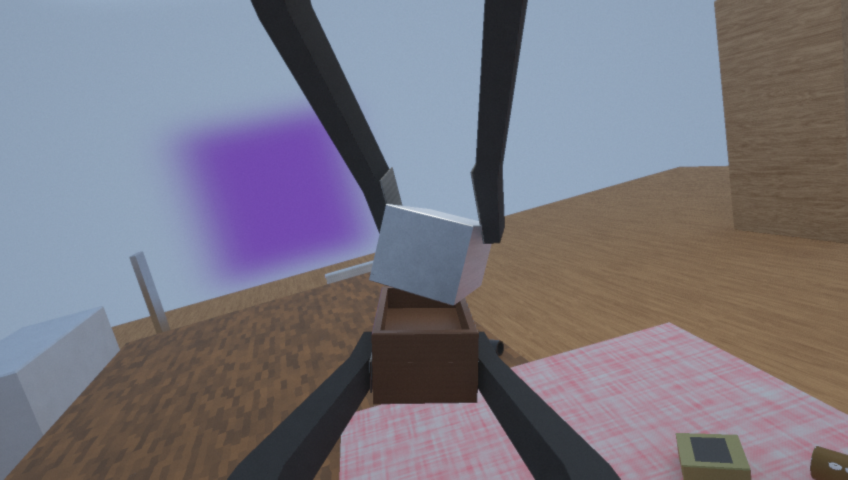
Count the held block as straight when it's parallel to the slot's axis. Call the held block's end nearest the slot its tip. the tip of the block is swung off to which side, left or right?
left

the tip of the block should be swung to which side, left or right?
right

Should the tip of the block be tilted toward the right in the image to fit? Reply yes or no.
yes

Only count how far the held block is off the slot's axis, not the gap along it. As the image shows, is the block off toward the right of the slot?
Yes

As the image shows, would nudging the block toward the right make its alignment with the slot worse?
Yes

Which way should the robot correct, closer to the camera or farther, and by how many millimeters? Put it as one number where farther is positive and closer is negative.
+9 mm

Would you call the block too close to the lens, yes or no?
Yes

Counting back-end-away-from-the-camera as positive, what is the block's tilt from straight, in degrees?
4.6 degrees

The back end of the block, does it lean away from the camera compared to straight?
Yes
